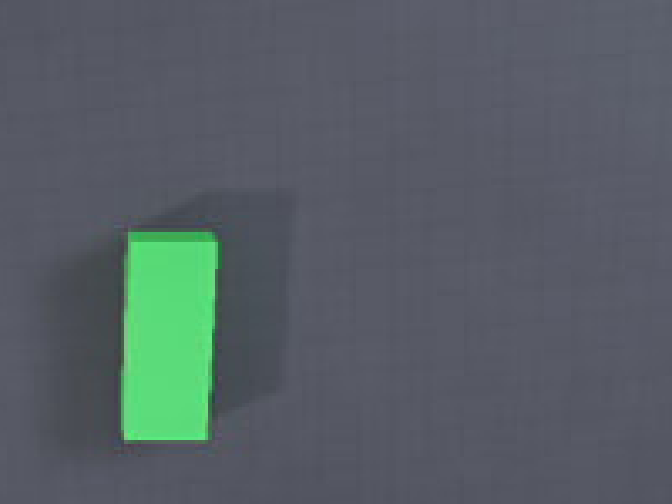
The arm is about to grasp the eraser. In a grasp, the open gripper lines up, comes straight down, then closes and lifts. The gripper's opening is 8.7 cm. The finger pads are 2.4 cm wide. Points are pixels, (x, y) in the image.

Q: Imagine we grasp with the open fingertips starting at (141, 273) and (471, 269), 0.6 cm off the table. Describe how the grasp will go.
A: A finger hits the eraser on the way in.
